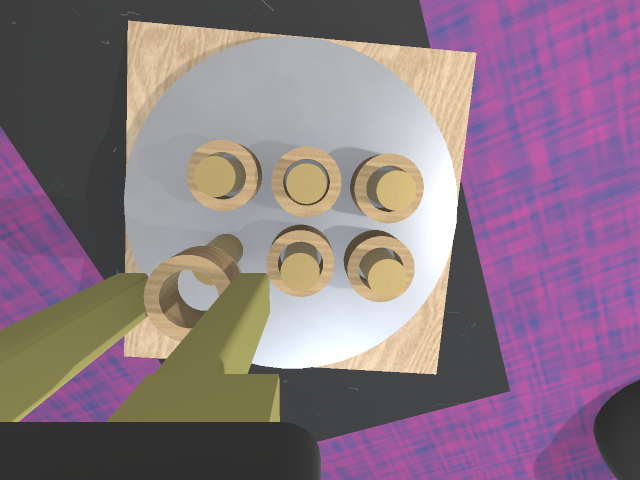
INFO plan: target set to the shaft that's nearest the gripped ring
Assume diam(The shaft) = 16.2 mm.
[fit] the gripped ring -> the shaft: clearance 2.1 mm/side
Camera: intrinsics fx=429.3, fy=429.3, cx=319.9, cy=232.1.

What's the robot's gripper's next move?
Shift the gripped ring 4.6 mm toward the top of the picture. Then slide it straight on.
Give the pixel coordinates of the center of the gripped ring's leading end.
(204, 285)
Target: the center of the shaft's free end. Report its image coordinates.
(211, 266)
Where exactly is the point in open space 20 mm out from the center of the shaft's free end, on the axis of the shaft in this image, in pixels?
(199, 278)
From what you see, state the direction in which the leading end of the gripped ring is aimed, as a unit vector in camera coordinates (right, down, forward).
[0.00, -0.13, 0.99]
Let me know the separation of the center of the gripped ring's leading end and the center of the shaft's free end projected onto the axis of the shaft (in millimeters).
12.4 mm
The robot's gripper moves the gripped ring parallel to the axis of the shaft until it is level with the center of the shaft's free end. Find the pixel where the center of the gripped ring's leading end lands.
(211, 276)
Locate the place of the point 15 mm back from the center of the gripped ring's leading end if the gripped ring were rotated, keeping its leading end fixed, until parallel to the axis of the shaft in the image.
(194, 296)
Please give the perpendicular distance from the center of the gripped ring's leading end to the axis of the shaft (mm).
4.6 mm
